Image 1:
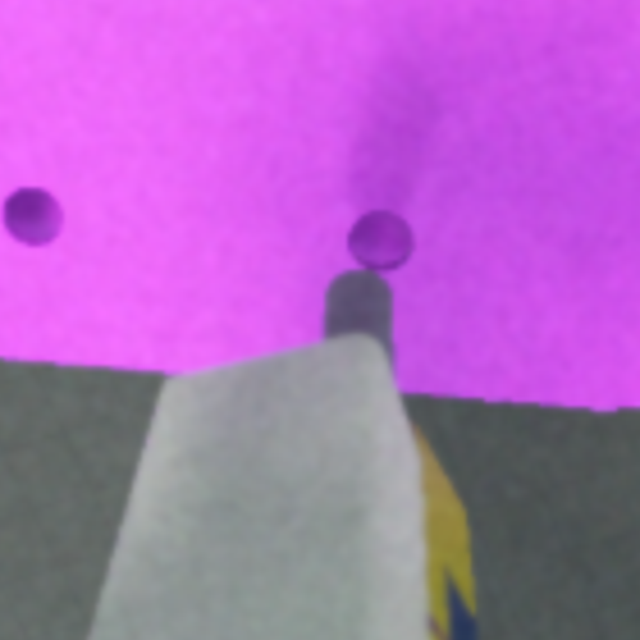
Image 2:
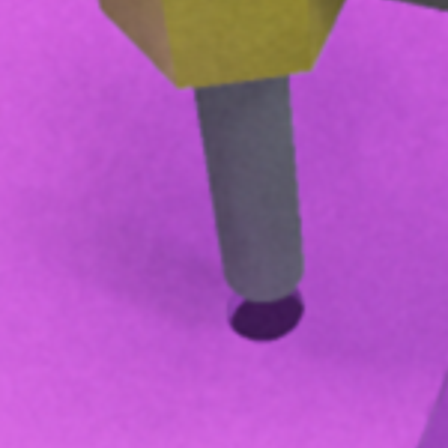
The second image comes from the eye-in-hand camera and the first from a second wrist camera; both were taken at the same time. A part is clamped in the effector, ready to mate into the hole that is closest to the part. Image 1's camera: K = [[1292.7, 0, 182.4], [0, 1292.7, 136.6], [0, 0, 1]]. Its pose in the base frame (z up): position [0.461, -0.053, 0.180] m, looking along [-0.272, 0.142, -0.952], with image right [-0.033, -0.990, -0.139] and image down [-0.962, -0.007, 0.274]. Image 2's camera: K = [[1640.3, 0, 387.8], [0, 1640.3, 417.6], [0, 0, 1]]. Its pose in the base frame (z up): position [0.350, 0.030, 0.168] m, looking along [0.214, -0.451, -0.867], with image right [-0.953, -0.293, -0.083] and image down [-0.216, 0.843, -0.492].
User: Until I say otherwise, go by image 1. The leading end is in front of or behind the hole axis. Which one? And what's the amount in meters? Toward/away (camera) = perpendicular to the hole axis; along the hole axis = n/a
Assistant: 0.003 m behind

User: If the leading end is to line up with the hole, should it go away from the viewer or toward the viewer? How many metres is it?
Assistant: 0.003 m toward

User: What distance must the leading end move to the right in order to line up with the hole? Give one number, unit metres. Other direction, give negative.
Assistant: 0.003

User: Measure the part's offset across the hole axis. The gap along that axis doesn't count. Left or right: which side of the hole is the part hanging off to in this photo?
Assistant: left
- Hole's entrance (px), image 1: [380, 241]
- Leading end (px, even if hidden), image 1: [359, 296]
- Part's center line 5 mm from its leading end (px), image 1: [358, 317]
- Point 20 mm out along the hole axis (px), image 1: [382, 303]
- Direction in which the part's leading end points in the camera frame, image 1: [0.14, -0.36, 0.92]
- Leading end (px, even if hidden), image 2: [264, 270]
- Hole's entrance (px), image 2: [265, 308]
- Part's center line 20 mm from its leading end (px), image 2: [249, 146]
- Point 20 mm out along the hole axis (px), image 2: [234, 194]
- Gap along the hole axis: 0.012 m
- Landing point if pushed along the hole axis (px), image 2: [280, 334]
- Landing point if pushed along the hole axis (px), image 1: [359, 260]
